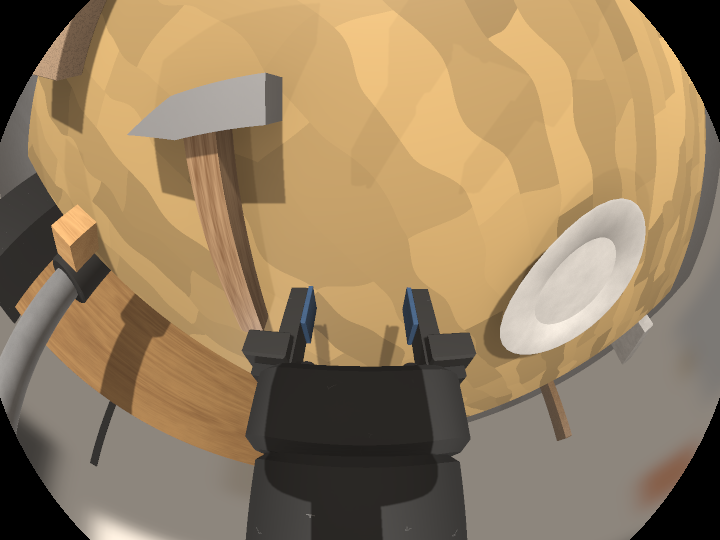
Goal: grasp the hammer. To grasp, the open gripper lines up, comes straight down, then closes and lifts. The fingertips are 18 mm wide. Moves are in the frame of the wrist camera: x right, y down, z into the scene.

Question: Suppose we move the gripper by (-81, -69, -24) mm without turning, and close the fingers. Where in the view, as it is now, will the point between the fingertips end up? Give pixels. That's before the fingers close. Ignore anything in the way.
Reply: (209, 170)

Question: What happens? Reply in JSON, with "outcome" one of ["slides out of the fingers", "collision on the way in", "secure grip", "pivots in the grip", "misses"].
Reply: {"outcome": "secure grip"}

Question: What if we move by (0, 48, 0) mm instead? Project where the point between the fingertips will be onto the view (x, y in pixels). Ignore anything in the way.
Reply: (359, 380)

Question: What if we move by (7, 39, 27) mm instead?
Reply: (370, 350)

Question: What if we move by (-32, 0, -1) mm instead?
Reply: (299, 298)

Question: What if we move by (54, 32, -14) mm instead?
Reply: (461, 359)

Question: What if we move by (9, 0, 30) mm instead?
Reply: (372, 292)

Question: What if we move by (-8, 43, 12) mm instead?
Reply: (346, 364)

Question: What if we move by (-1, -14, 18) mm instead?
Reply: (358, 272)
